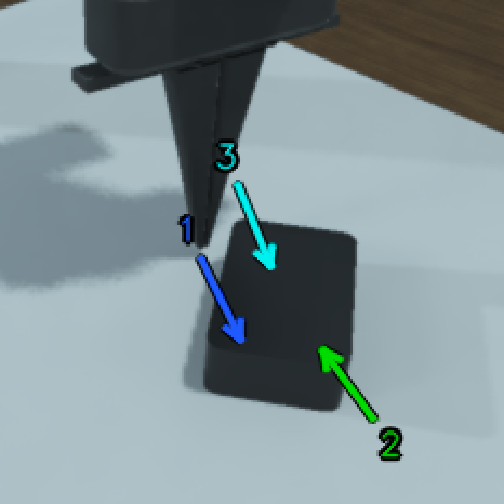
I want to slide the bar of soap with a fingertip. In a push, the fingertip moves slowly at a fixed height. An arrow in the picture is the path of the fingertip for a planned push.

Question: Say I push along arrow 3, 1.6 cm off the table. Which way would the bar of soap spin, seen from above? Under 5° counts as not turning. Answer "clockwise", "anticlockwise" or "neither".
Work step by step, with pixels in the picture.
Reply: The push goes from [237, 184] to [270, 265].
In the picture, it goes mostly down.
The center of mass is at [283, 308]. Projected to the push's height, it's at [284, 301].
The push's line passes through the center of mass.
Pushing down, through the center of mass, slides it with almost no turn.
Answer: neither
